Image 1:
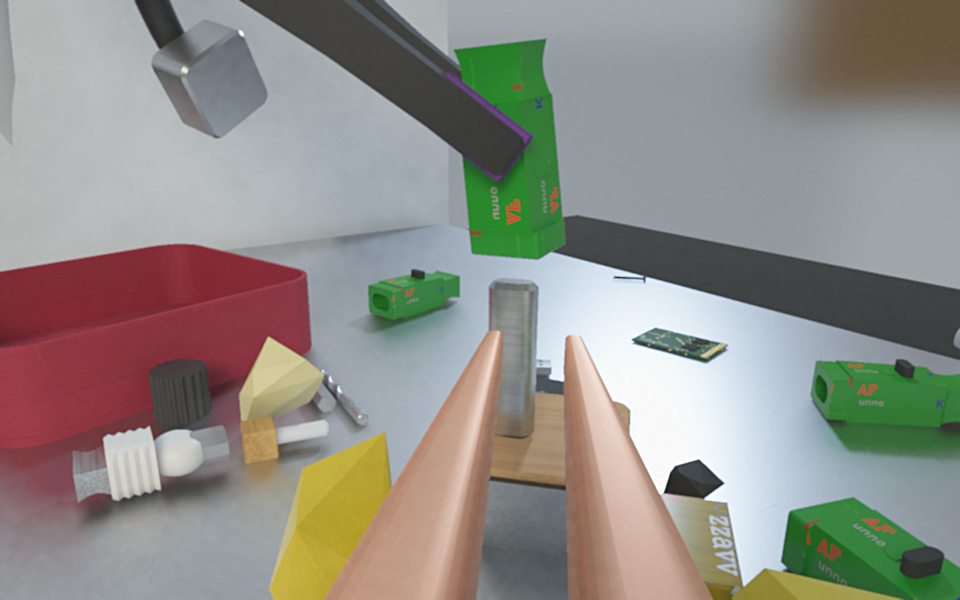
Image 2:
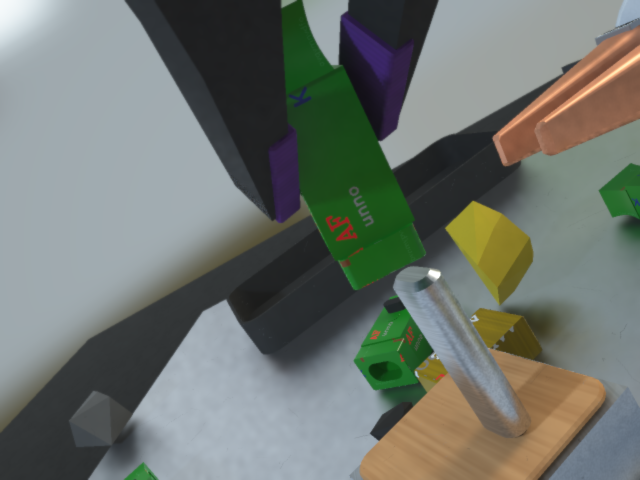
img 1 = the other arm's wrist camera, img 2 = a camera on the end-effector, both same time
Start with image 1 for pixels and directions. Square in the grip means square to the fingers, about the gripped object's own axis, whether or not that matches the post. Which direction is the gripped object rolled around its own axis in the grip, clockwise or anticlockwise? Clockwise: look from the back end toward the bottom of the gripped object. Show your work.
Across its bottom, its midline runs from (485, 246) to (553, 251)
Square in the fingers, that would run from (480, 250) to (557, 247)
So it's rolled about 21° clockwise
=> clockwise
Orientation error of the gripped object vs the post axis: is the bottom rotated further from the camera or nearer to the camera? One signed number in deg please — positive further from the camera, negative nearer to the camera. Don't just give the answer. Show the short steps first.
If it were straight, the gripped object would be seen about 78° from end-on
It's seen about 74° from end-on
Its back end leans 78 - 74 = 4° nearer to the camera, so its bottom points further from the camera
=> 4
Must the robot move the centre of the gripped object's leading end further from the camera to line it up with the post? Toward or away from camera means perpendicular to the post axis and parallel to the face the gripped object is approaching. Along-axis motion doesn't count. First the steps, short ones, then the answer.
Image 1: bottom at (518, 248), post at (513, 281)
Image 2: bottom at (378, 256), post at (412, 274)
Let g be the gap along the axis, d the offset away from image 1's camera, and s the offset to the right in image 1
s ≈ 1.4 mm
In image 1 it looks 11.2 mm out along the axis: 0.97 g + 0.26 d = 11.2
In image 2 it looks -5.1 mm across the axis (right is positive): -0.82 d - 0.57 s = -5.1
Solving: g = 10.1 mm, d = 5.2 mm
=> no
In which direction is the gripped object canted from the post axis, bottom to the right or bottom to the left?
right
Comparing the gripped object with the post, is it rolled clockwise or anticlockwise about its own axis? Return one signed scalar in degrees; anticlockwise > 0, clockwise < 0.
-21
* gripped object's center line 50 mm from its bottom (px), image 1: (504, 98)
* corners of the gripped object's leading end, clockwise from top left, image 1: (469, 254), (500, 238), (567, 242), (538, 260)
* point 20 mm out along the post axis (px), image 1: (515, 223)
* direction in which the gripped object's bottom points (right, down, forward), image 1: [0.11, 0.93, 0.35]
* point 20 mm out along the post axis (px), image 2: (374, 215)
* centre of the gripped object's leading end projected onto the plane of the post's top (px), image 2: (397, 286)
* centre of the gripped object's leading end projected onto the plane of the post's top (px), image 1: (517, 277)
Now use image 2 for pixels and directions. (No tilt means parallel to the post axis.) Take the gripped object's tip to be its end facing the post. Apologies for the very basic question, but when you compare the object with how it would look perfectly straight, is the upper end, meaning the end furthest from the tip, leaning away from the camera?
No
